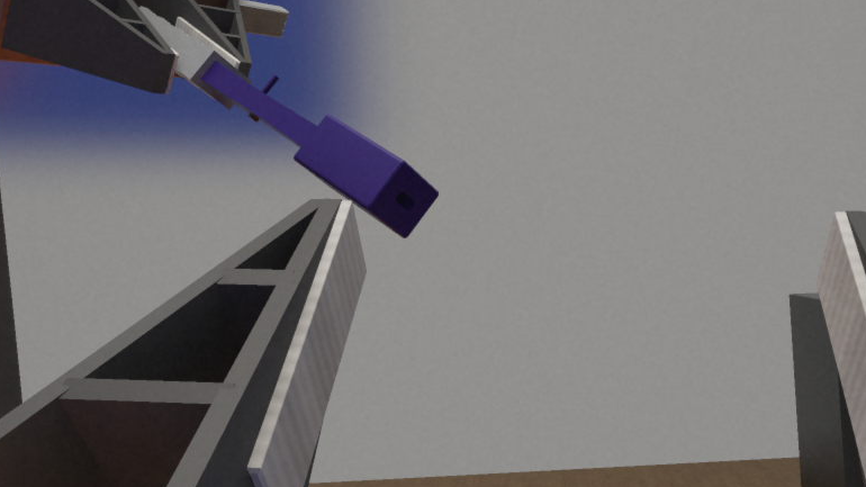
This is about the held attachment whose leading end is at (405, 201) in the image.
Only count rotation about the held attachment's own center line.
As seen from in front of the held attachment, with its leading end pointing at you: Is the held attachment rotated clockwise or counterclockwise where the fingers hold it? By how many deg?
29 degrees clockwise
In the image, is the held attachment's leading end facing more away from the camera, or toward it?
Toward
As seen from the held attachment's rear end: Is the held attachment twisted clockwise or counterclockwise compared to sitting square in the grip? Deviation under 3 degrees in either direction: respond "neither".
Counterclockwise
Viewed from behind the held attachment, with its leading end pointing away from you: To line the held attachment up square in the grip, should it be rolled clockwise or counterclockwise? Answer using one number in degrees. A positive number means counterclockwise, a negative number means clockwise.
-29
